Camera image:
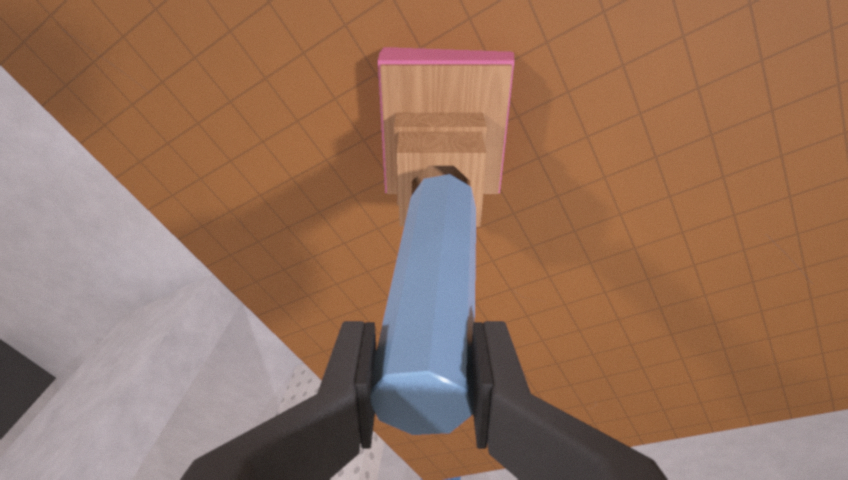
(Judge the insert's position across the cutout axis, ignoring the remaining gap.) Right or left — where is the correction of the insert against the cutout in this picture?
Left
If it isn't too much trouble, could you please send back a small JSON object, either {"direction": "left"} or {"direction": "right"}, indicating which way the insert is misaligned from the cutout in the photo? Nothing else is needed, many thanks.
{"direction": "right"}
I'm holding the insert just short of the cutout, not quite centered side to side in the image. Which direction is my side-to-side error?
Rightward.
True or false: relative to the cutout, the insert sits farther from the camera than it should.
False
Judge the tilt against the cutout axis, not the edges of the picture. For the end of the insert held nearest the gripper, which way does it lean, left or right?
left
